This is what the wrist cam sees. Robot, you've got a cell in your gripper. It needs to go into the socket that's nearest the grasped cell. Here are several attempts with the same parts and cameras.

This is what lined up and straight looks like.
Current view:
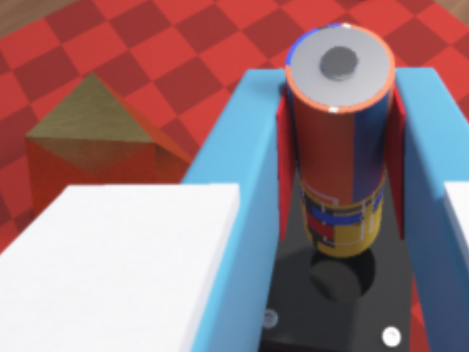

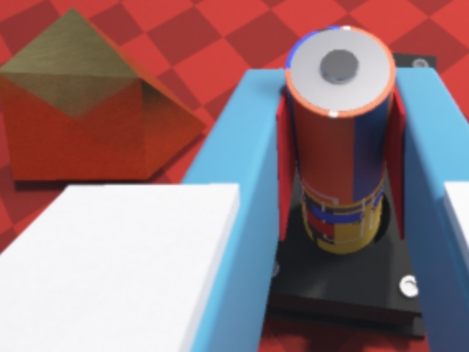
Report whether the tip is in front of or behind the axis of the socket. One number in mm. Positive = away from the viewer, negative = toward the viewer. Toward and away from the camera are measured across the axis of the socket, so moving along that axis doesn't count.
-2
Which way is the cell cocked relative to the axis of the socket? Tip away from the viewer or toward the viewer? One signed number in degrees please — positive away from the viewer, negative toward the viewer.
2
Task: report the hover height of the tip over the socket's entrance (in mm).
3 mm

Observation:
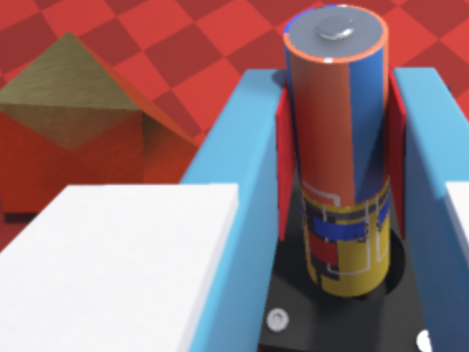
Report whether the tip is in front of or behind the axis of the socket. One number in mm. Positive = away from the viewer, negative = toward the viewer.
-3
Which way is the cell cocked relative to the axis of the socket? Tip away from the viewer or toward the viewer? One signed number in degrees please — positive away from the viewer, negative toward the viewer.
-17
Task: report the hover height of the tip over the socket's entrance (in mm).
6 mm

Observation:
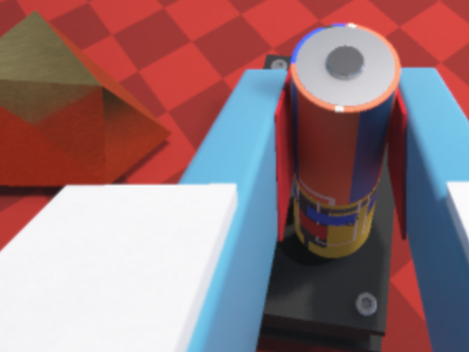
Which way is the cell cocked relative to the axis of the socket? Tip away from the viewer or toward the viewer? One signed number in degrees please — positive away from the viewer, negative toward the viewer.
0
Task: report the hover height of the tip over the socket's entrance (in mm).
5 mm

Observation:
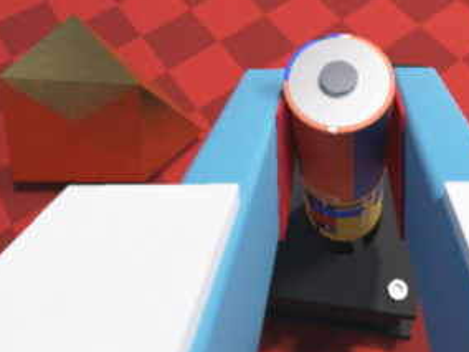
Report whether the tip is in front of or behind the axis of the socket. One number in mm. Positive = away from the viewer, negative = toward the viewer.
0
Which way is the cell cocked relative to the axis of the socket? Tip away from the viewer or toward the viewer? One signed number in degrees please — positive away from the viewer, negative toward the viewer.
6
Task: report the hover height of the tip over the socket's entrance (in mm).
10 mm

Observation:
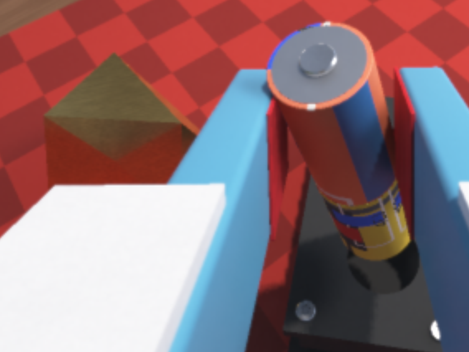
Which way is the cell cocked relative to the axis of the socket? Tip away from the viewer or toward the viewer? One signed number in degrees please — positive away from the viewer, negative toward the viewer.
3
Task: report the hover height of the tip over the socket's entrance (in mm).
21 mm

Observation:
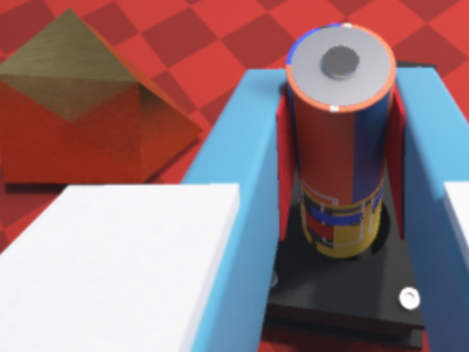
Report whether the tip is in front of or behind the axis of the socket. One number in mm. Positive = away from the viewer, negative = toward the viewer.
-1
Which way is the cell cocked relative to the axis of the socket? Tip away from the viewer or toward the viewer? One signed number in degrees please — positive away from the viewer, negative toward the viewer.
0
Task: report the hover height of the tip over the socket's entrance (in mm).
3 mm

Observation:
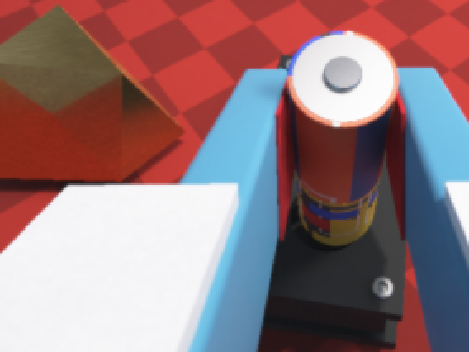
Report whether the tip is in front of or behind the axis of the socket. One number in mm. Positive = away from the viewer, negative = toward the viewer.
1
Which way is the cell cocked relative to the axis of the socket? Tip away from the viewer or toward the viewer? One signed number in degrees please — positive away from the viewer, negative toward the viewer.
10
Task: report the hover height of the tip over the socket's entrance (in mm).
3 mm
